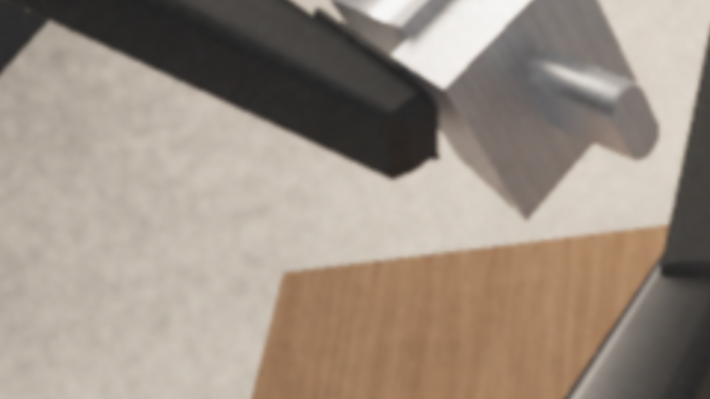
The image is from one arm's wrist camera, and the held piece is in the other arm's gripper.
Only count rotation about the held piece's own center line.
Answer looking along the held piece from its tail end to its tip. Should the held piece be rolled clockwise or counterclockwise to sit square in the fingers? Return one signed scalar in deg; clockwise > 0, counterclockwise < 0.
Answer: -13
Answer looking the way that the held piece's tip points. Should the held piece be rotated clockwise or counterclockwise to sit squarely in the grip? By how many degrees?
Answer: Counterclockwise, 13 deg
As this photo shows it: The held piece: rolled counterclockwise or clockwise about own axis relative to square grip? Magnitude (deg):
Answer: Counterclockwise, 13 deg
